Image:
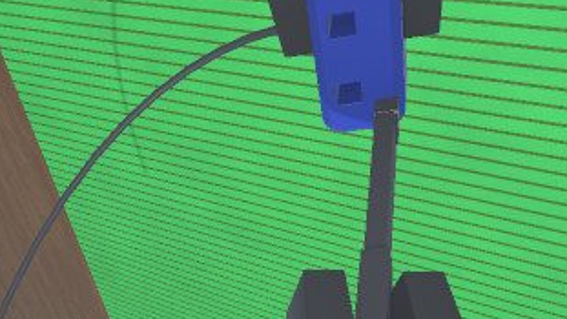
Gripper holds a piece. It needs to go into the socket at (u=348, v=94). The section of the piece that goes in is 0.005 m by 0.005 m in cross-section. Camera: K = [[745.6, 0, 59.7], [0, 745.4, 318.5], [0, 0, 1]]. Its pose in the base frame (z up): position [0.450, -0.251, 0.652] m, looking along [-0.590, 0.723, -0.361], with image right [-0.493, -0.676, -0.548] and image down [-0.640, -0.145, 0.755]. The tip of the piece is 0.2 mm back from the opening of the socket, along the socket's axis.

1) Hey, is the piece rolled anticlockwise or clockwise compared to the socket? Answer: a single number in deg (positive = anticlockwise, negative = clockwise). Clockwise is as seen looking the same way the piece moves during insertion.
1
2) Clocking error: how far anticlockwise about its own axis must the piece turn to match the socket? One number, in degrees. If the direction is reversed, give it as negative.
-1
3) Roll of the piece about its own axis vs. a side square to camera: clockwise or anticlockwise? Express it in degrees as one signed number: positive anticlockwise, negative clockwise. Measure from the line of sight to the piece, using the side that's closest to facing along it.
7
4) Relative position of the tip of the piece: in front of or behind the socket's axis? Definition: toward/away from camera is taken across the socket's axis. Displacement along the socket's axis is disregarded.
behind
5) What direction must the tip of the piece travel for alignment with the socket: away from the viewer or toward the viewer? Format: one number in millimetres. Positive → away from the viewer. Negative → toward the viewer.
-3.4
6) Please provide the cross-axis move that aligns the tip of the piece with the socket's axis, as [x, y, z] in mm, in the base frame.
[6.0, 7.1, 2.5]
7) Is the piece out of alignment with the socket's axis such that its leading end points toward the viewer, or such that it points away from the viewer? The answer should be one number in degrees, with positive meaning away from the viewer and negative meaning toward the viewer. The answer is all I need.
1
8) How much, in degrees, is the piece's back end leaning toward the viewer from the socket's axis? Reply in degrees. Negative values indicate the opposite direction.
1
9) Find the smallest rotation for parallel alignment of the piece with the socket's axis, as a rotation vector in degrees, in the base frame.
[0, -1, 0]
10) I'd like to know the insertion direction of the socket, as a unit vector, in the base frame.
[0.00, 0.33, -0.94]
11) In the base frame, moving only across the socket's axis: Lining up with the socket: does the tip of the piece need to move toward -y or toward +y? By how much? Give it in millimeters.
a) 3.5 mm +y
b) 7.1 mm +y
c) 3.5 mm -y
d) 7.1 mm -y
b
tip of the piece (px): (387, 106)
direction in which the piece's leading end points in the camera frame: [0.30, -0.74, 0.60]
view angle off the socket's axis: 34 degrees
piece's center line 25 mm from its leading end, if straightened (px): (382, 173)
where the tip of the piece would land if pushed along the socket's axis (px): (387, 105)
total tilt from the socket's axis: 1 degree
